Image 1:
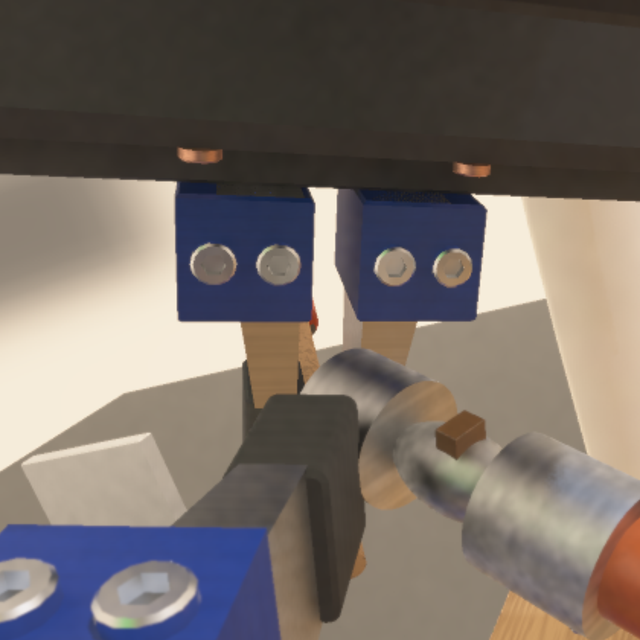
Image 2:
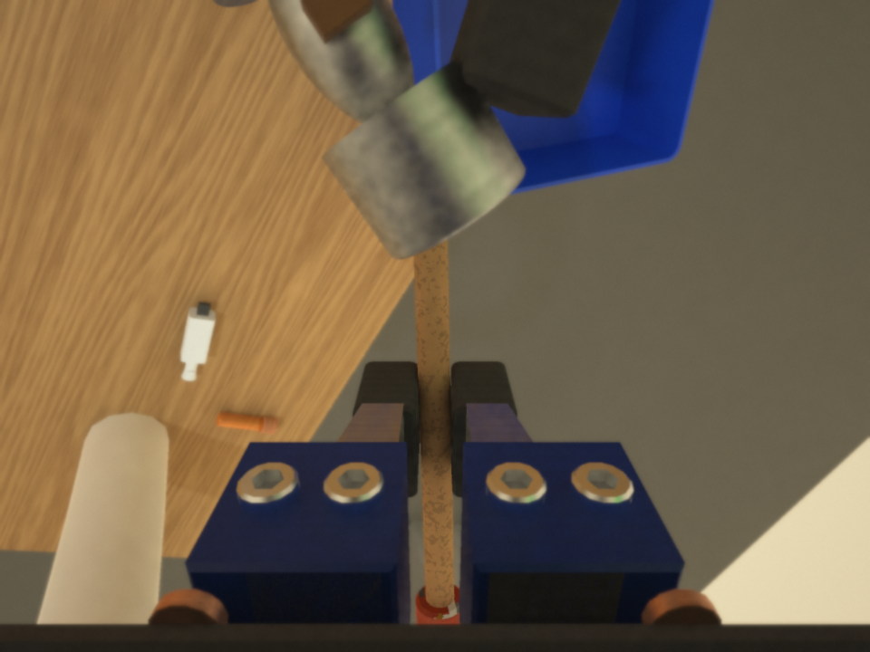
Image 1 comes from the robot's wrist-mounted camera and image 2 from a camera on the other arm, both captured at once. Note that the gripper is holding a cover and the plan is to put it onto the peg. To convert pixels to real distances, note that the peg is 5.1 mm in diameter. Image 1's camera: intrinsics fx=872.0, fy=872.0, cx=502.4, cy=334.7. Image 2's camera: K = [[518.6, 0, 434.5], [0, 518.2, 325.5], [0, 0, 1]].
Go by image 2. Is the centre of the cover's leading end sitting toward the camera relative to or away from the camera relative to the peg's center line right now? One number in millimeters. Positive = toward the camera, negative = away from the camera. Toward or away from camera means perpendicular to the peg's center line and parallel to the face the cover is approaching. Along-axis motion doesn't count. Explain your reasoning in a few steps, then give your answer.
Image 2: leading end at (457, 214), peg at (430, 232)
Image 1: leading end at (342, 408), peg at (347, 566)
Let g be the gap along the axis, d the offset away from image 2's camera, and s the offset to the right in image 2
s ≈ 3.1 mm
In image 2 it looks 1.6 mm out along the axis: 1.0 g + 0.08 d = 1.6
In image 1 it looks -16.7 mm out along the axis: 0.72 g + 0.68 d - 0.15 s = -16.7
Solving: g = 3.8 mm, d = -27.9 mm
Final answer: +27.9

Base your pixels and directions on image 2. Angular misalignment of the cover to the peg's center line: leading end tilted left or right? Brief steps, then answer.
Leading end at (457, 214)
10 mm back along its center line: (395, 116)
If it were straight, that would be at (455, 97)
The difference has a component of 60.6 px left
At about 11.55 px/mm, that's 60.6 / 11.55 = 5.2 mm
Its back end leans asin(5.2 / 10) = 31° that way, so its leading end points right
Final answer: Right

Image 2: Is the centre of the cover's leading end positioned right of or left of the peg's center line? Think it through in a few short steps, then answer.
Leading end at (457, 214), peg at (430, 232)
Gap along the axis ≈ 3.9 mm
Pushed straight on, it lands at (458, 256)
Its miss has a component of 26.1 px right
Scale that way ≈ 8.32 px/mm
Offset = 26.1 / 8.32 = 3.1 mm
Final answer: Right

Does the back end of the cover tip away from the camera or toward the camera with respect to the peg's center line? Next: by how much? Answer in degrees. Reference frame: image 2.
8° toward
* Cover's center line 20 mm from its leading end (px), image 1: (476, 482)
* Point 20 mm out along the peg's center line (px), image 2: (426, 84)
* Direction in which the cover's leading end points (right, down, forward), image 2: [0.55, 0.77, 0.32]
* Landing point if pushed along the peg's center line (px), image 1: (337, 389)
